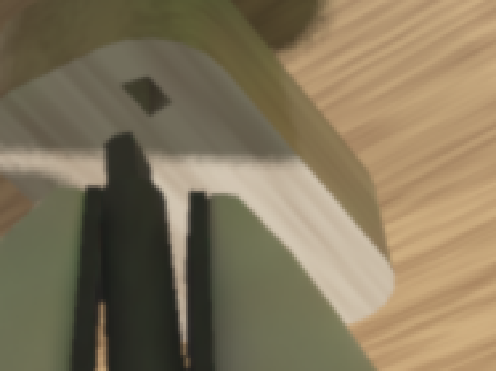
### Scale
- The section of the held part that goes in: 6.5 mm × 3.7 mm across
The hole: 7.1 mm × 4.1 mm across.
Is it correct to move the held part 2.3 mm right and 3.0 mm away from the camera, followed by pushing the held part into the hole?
Not yet. Swing the held part's tail end 5° left and 3° away from the camera, pivoting on its leading end. Twist it 11° counterclockwise, as seen from its tail end. Then make that move, and slide it straight in.
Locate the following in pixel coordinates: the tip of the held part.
[127, 143]
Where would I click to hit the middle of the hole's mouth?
[147, 95]
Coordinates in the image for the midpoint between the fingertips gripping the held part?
[144, 224]
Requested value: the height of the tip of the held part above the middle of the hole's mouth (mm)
11.0 mm
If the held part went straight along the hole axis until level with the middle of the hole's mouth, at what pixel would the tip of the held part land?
[130, 78]
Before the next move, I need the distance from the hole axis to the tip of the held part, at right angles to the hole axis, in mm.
3.8 mm
